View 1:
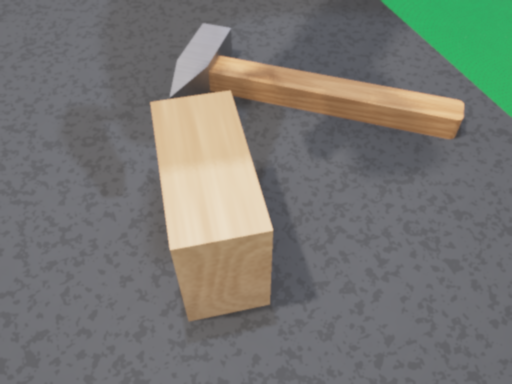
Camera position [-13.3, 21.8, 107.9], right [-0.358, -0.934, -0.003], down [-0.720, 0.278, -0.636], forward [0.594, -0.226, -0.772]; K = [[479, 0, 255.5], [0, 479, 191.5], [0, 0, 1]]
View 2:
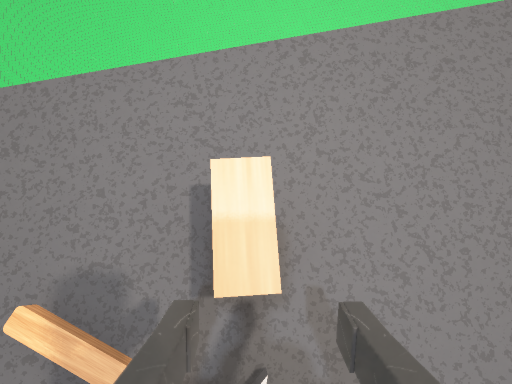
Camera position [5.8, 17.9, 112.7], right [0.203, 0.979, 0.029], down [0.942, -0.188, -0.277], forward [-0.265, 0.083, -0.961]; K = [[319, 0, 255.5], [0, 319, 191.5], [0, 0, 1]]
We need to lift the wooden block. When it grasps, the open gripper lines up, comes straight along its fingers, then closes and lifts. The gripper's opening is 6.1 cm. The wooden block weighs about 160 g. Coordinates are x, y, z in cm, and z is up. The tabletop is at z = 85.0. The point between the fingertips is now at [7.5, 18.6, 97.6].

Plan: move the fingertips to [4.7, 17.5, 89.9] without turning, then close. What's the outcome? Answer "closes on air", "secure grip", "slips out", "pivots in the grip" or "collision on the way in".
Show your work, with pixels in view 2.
Open fingertips: [193, 269] and [281, 270]
Their height above the table: 4.9 cm
Way in: clear.
The fingers overlap it by 2.3 cm from their tips.
Width at the pads: 4.1 cm
Once gripped, the pads press on it head-on.
Weight: about 160 g
Center of mass: [244, 230]
The pads can hold that.
Answer: secure grip

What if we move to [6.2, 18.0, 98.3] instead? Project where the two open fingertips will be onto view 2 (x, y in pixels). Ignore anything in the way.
[178, 292] and [321, 294]

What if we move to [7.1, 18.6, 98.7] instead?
[193, 312] and [342, 314]

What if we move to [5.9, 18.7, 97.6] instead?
[195, 283] and [329, 284]

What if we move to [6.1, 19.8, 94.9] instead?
[225, 283] and [338, 284]

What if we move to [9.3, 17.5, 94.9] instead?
[189, 357] and [310, 357]

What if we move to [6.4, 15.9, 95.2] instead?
[150, 305] and [269, 306]

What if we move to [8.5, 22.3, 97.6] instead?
[286, 326] and [423, 327]

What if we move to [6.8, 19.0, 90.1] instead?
[218, 296] and [309, 296]
